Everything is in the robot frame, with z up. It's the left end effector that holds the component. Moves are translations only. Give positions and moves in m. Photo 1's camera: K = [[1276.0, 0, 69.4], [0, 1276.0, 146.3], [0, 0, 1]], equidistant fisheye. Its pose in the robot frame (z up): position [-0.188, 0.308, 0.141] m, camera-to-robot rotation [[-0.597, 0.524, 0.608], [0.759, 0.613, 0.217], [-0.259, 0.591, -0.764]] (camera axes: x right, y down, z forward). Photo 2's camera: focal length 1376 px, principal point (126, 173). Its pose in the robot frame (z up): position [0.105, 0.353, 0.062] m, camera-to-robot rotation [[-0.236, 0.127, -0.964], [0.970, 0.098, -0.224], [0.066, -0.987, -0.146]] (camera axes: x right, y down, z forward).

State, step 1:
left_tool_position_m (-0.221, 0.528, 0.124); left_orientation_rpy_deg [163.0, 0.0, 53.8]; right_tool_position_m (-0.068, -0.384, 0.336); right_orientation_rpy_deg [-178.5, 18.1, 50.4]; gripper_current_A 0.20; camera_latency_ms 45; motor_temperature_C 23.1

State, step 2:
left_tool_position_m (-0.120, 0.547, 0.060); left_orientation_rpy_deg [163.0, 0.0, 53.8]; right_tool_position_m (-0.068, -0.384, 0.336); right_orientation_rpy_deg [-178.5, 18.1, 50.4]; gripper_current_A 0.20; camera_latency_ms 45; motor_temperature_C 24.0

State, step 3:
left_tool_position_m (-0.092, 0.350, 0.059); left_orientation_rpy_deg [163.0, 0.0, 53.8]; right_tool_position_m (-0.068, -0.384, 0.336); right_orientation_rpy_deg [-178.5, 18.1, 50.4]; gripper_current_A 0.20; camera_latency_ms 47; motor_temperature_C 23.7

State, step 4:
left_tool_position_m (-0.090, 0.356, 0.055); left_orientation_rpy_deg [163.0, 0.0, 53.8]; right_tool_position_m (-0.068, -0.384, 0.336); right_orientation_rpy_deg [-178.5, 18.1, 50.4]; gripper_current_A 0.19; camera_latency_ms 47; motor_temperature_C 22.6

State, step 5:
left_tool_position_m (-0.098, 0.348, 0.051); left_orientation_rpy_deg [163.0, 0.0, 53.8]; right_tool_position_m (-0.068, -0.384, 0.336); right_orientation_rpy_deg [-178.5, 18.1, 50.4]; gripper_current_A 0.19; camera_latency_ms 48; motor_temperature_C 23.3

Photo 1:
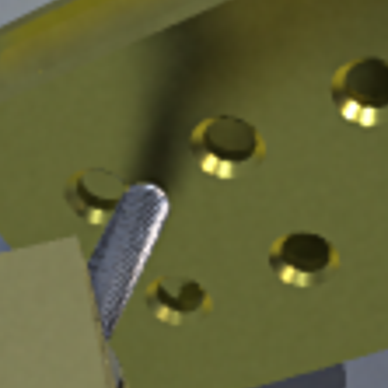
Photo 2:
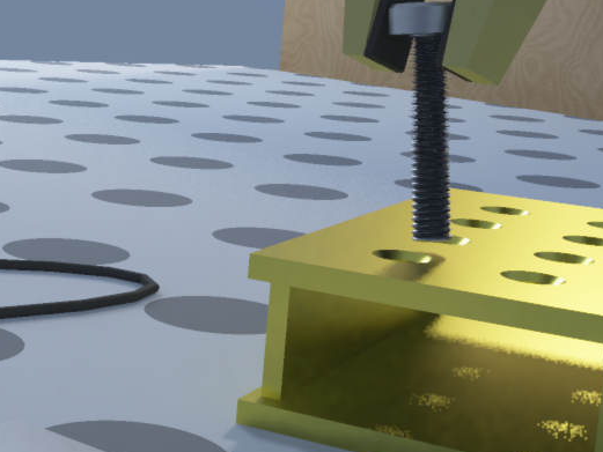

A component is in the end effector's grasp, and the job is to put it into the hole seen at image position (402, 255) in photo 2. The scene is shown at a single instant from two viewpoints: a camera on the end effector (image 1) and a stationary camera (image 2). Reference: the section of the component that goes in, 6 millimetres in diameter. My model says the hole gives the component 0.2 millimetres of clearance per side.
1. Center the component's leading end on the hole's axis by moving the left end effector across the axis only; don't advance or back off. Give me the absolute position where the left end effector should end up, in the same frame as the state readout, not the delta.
(-0.093, 0.344, 0.051)
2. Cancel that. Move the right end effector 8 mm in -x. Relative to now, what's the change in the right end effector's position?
(-0.008, 0.000, 0.000)
